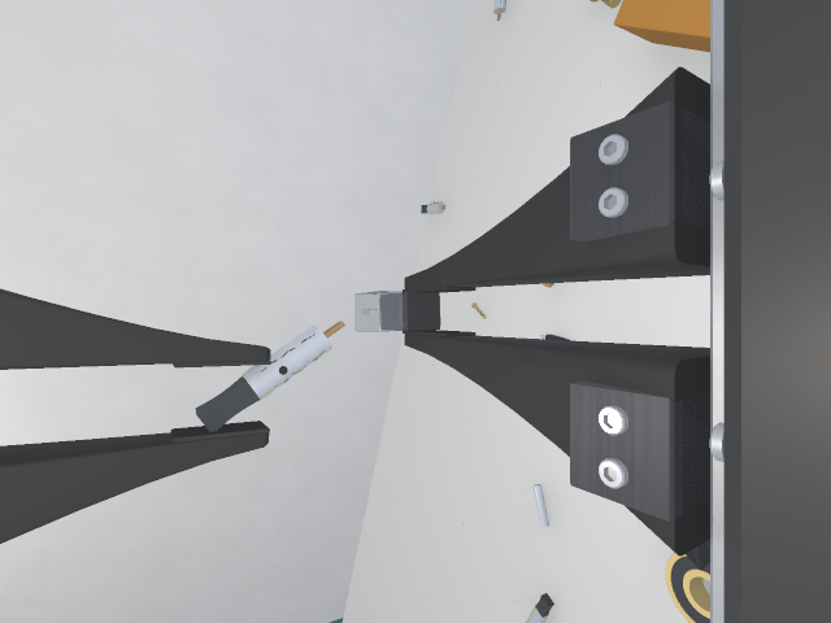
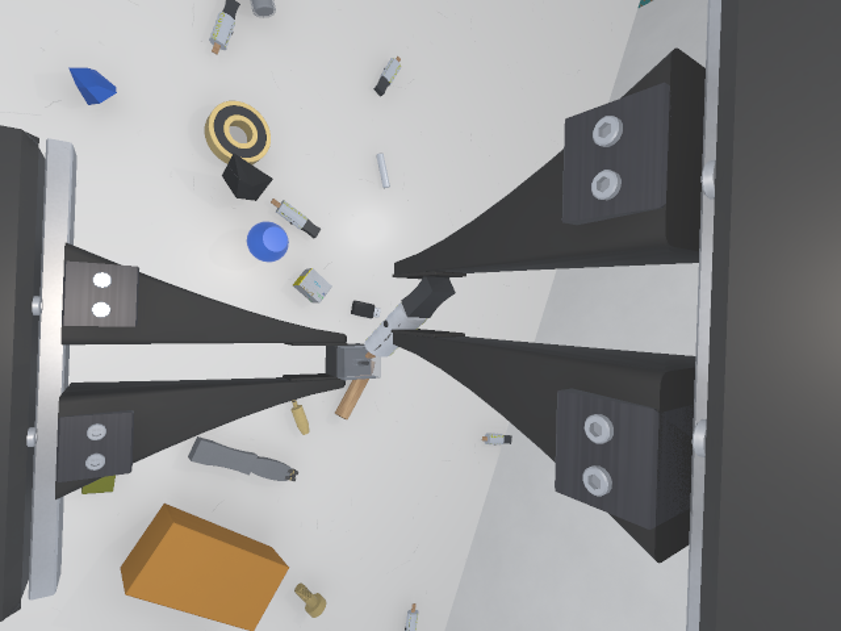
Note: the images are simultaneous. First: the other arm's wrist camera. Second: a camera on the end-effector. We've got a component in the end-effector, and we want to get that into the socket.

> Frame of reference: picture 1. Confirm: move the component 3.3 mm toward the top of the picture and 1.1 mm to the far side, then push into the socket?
Not yet. Swing the component's tail end 34° toward the top of the picture and 11° to the near side, pivoting on its tip. Roll it 2° clockwise, as seen from its tail end. Then make that move, and push it straight in.

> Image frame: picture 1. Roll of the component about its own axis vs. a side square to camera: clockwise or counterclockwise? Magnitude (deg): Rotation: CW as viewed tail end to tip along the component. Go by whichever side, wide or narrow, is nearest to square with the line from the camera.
Can't tell exactly from this view: somewhere between 15° clockwise and 25° counterclockwise. I'd look again from closer, or from another side.

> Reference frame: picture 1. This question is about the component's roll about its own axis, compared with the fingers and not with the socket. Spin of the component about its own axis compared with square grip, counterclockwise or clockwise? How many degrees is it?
Hard to tell from this view: somewhere between 8° clockwise and 20° counterclockwise. A closer look or another angle would help.
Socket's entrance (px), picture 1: [366, 311]
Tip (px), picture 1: [342, 323]
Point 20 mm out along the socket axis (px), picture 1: [301, 311]
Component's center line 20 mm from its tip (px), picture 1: [281, 366]
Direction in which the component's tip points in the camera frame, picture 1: [0.74, -0.55, 0.38]
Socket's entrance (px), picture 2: [363, 363]
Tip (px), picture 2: [370, 356]
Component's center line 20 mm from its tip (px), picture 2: [400, 325]
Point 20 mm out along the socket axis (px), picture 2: [386, 369]
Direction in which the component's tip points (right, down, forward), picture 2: [-0.55, 0.55, 0.64]
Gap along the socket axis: 8.5 mm
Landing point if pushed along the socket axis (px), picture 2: [360, 354]
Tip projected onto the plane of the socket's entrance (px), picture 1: [368, 323]
